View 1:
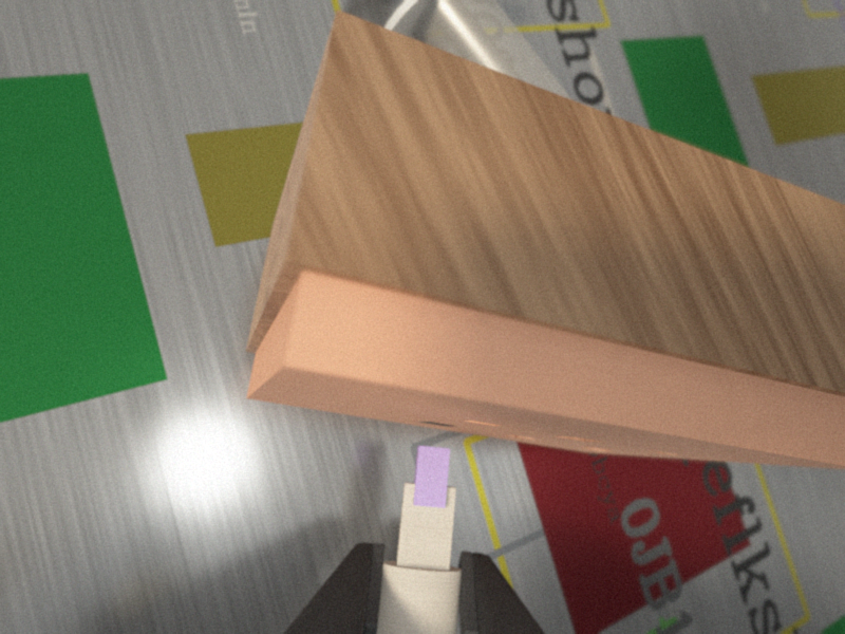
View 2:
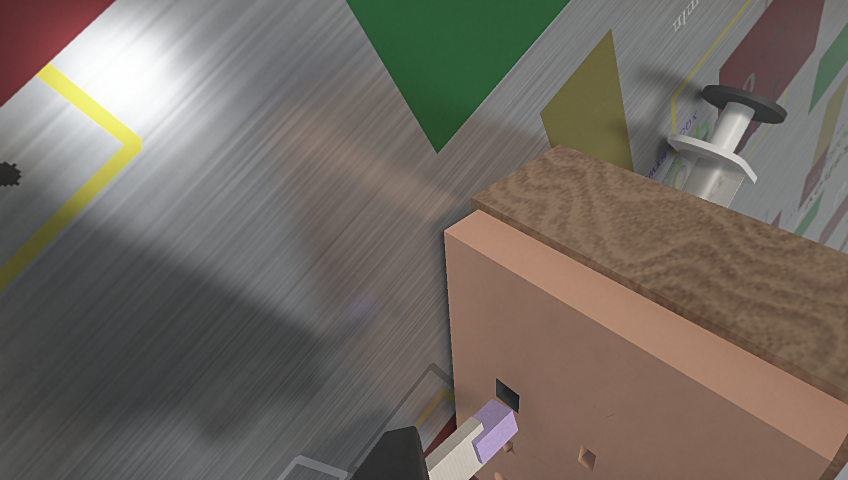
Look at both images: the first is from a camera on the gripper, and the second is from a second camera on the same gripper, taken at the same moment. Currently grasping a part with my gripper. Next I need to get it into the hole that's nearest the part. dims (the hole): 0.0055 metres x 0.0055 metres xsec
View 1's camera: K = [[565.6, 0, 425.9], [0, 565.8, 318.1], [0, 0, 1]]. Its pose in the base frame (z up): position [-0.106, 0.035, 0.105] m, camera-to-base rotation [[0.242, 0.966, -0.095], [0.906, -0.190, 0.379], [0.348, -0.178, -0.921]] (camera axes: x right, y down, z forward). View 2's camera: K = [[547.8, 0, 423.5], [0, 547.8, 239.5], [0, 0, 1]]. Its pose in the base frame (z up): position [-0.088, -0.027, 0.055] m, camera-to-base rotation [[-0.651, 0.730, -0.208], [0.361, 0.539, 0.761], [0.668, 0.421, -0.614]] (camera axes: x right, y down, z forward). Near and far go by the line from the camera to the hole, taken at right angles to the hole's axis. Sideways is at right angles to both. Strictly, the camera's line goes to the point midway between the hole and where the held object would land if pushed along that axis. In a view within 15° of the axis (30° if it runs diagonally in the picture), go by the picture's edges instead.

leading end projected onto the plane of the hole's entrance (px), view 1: [436, 422]
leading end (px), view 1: [433, 447]
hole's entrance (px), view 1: [438, 424]
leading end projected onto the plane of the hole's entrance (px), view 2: [520, 400]
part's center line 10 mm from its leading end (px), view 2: [464, 452]
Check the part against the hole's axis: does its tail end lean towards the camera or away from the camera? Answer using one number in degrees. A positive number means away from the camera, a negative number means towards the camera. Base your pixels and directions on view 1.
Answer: 1
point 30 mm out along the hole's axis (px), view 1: [413, 620]
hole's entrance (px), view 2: [507, 395]
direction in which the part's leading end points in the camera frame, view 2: [0.74, -0.49, 0.46]
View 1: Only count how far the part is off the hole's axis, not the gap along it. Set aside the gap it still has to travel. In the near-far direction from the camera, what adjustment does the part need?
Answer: Move it farther from the camera.
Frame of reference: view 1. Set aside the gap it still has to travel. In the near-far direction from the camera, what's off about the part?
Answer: It's too near the camera.
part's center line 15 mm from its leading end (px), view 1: [424, 547]
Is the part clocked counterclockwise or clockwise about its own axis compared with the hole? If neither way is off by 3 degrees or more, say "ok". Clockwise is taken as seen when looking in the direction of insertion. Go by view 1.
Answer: counterclockwise
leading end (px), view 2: [505, 414]
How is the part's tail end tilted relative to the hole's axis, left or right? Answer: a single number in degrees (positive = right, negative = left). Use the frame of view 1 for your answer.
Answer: 2
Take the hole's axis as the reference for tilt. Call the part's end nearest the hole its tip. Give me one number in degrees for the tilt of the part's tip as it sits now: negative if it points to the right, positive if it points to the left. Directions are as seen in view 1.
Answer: +2°
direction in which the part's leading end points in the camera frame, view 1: [0.10, -0.97, 0.22]
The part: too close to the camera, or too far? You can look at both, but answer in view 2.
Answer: Too close
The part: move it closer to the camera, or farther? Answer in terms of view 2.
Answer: Farther
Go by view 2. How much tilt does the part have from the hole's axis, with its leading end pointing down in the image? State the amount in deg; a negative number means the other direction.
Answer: -1
